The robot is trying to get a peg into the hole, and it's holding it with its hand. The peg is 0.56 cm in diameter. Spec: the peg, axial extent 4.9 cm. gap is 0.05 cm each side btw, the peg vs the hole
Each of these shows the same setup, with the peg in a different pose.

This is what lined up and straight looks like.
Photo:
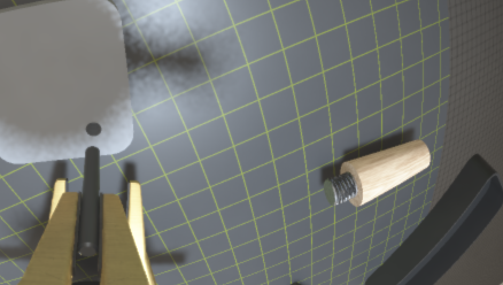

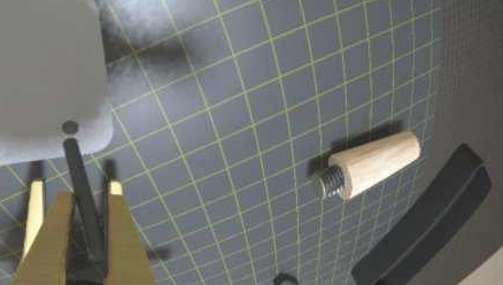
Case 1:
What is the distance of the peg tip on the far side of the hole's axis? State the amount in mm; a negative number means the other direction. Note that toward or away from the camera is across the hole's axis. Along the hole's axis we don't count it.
0.0
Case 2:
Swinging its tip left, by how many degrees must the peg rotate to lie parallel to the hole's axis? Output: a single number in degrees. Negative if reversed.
-11
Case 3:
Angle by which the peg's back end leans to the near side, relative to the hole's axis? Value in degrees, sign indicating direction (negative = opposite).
-6
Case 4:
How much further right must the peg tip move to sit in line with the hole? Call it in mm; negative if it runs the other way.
0.0

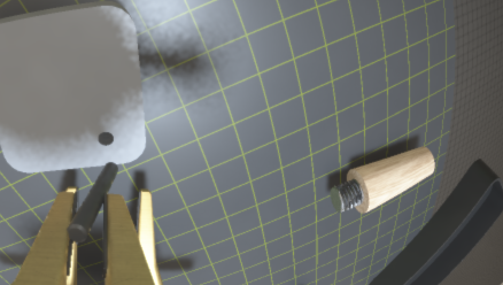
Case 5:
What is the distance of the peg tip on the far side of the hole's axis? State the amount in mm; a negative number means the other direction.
+3.7
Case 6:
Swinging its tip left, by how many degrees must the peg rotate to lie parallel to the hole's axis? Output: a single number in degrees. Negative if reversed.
+11
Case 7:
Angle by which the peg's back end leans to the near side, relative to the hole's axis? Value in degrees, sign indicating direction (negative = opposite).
+15
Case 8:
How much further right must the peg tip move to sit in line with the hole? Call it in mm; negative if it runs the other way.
-1.9

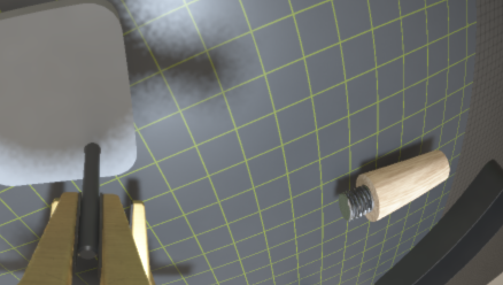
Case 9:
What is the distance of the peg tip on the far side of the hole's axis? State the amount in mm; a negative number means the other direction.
-1.4
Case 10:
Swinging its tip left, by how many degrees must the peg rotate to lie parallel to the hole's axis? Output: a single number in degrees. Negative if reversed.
0
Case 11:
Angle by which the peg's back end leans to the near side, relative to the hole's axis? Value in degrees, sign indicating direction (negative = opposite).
0
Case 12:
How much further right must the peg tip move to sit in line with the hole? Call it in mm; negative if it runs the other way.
-0.1

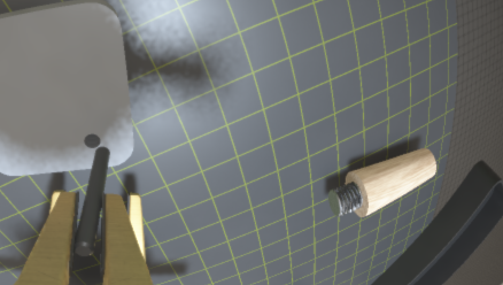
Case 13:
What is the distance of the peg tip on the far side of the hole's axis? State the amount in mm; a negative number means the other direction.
-1.3
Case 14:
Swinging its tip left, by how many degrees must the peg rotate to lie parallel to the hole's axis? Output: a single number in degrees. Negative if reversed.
+6
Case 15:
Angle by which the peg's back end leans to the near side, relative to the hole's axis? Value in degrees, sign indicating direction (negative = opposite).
0
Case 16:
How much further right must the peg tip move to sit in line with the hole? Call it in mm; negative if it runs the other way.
-4.2

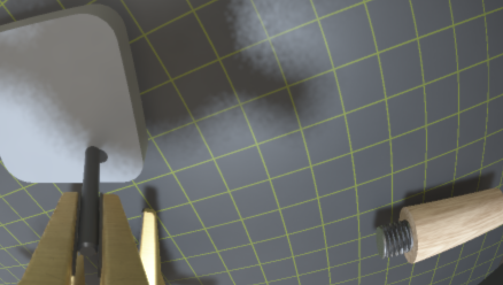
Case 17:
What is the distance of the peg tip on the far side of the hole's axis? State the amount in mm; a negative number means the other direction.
-2.1
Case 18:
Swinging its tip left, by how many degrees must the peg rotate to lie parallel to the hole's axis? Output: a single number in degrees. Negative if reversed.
-12
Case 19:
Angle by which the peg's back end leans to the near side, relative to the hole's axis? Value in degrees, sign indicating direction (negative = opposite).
+9
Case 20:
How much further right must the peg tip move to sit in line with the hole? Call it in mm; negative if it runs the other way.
+3.0
